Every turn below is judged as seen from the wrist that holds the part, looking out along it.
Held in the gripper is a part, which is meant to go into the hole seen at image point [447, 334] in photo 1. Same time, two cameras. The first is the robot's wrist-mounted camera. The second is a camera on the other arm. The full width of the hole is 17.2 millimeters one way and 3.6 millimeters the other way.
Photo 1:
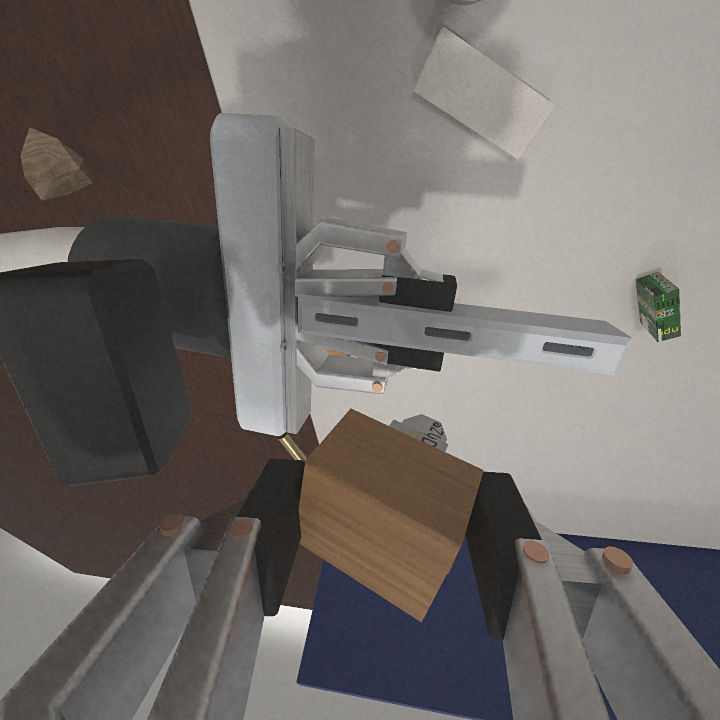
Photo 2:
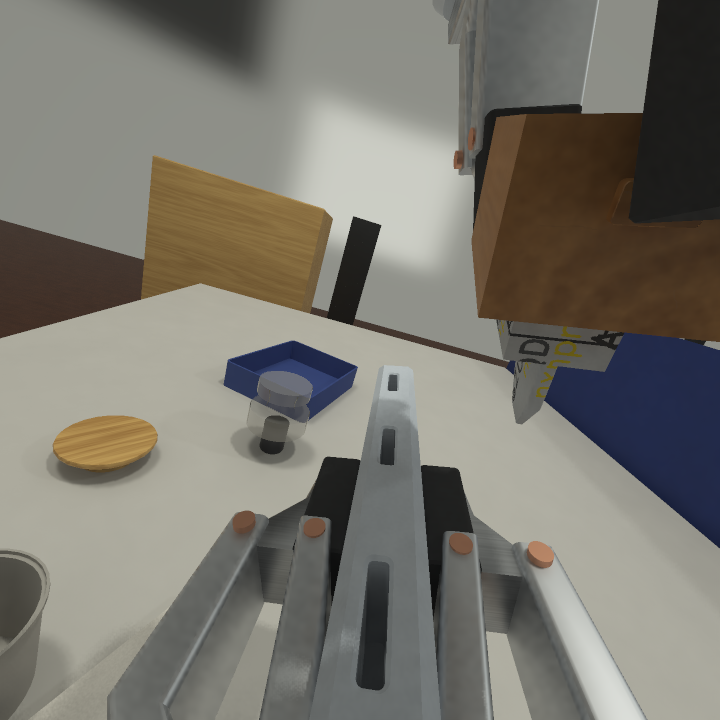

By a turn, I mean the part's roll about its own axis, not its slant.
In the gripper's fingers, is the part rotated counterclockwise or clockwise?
clockwise
